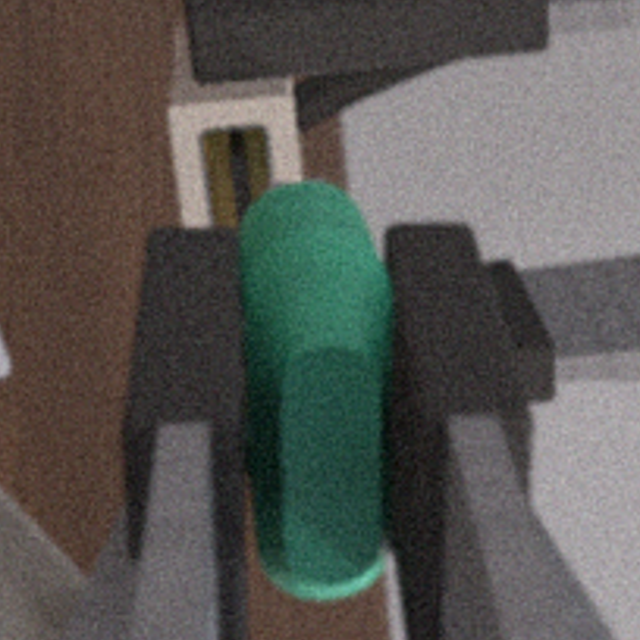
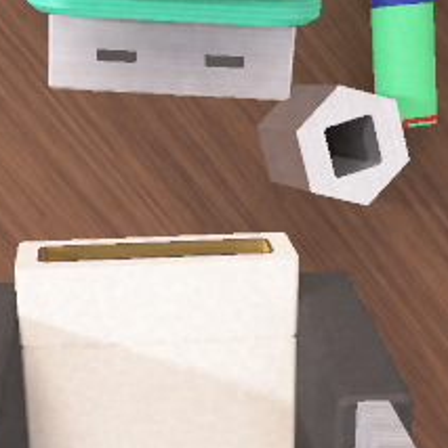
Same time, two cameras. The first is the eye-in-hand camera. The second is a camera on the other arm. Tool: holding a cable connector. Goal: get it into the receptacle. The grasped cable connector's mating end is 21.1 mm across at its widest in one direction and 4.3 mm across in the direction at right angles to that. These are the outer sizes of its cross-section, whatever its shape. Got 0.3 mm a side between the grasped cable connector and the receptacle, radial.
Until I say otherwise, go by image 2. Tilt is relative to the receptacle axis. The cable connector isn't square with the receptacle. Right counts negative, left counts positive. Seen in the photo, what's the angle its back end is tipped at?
-4°
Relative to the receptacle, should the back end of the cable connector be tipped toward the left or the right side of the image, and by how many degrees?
Toward the left side, 4 degrees
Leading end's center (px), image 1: (298, 315)
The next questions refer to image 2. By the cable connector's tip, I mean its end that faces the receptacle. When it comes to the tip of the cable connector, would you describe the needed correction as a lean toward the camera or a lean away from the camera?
Toward
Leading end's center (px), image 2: (169, 90)
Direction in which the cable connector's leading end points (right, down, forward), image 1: [-0.12, -0.39, 0.91]
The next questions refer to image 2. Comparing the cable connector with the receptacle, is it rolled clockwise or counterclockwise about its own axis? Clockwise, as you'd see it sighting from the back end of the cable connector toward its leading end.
Clockwise
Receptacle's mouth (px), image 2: (155, 250)
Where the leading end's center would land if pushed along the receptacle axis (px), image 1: (291, 233)
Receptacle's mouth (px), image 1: (248, 254)
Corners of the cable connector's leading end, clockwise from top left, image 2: (53, 79), (286, 91), (289, 101), (47, 88)
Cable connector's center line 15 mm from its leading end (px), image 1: (315, 396)
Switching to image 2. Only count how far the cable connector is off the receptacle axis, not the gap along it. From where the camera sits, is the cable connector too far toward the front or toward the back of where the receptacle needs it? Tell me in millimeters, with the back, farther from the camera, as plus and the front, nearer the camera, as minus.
-3.7 mm
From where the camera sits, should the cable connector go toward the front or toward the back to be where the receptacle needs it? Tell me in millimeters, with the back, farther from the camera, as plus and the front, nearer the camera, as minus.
+3.7 mm
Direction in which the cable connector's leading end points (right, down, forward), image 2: [-0.05, 0.90, 0.43]
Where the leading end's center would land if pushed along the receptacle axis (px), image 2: (173, 260)
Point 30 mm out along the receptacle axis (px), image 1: (252, 430)
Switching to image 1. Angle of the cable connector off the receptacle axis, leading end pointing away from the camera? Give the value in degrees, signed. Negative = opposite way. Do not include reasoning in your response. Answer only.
+4
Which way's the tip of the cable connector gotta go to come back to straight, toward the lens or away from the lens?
Toward
